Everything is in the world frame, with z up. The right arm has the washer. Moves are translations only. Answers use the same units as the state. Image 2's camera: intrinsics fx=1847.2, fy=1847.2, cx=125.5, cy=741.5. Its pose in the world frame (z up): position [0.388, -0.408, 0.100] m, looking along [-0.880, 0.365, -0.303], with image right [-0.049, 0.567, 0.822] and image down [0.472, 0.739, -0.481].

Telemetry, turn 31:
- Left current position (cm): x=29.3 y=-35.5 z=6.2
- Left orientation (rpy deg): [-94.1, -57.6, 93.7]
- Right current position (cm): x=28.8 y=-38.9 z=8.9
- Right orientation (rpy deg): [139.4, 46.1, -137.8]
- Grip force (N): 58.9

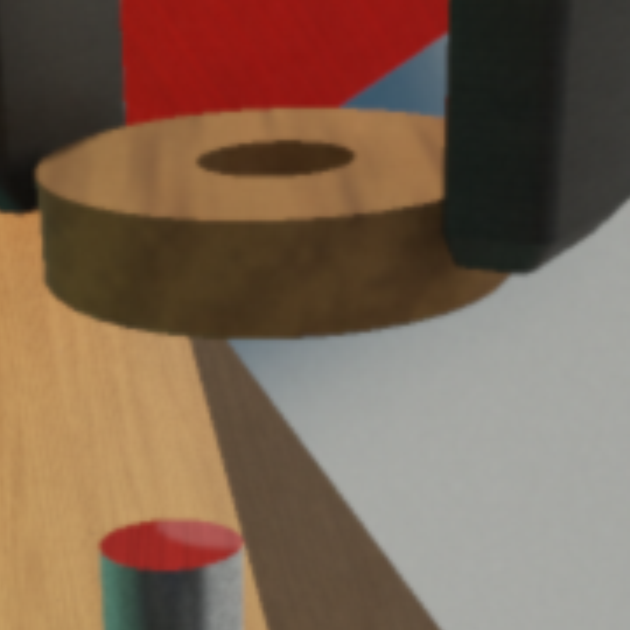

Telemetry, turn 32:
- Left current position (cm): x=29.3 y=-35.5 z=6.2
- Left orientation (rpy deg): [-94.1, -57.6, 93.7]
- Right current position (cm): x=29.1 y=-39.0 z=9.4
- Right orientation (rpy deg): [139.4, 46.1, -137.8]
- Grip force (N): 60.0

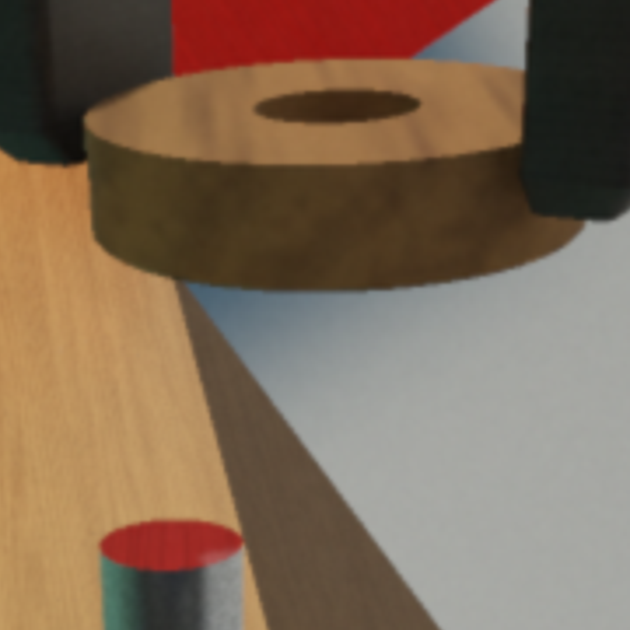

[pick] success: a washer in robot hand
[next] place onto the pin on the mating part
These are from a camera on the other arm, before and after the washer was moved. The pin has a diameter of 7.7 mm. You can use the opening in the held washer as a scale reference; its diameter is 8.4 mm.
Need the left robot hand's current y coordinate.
-35.5 cm

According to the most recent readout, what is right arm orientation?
[139.4, 46.1, -137.8]

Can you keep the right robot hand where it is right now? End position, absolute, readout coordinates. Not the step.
x=29.1 y=-39.0 z=9.4
